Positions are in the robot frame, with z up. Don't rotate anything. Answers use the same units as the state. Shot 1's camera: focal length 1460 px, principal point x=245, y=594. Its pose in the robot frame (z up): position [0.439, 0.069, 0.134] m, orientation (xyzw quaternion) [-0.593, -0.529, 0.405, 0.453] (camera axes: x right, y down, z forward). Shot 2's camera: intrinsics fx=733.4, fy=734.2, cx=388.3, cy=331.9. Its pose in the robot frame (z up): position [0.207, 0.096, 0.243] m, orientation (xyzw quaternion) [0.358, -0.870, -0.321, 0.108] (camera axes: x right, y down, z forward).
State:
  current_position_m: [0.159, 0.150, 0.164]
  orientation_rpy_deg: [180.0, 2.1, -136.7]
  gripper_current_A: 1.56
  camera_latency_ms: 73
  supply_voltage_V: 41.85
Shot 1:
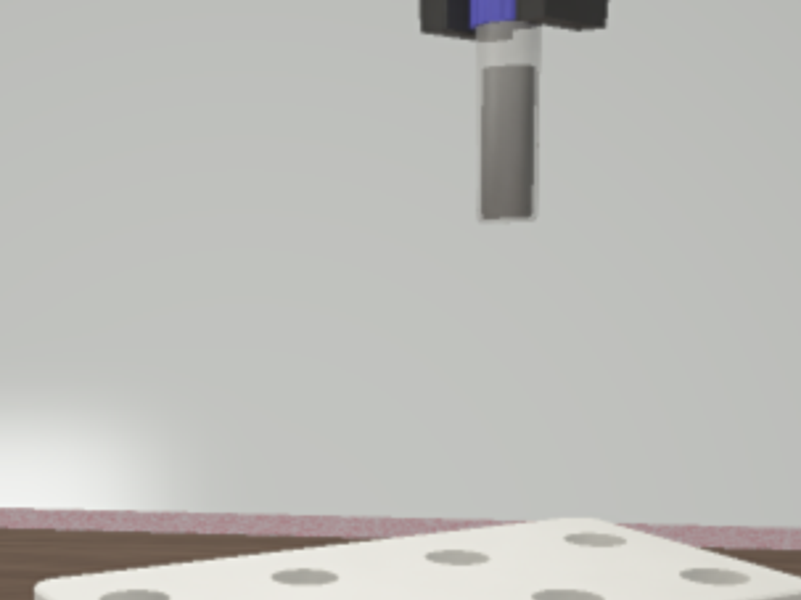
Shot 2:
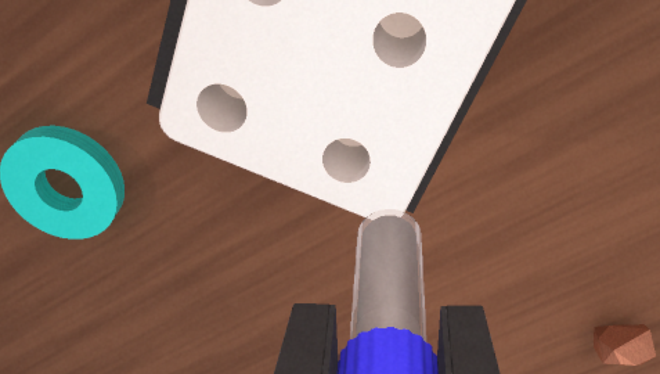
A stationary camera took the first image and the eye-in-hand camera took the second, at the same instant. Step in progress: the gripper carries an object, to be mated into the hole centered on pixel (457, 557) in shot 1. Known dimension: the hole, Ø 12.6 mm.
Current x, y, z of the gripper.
[0.159, 0.150, 0.164]

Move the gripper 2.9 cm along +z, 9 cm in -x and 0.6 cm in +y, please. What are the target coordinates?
[0.069, 0.156, 0.193]

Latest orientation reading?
[180.0, 2.1, -136.7]
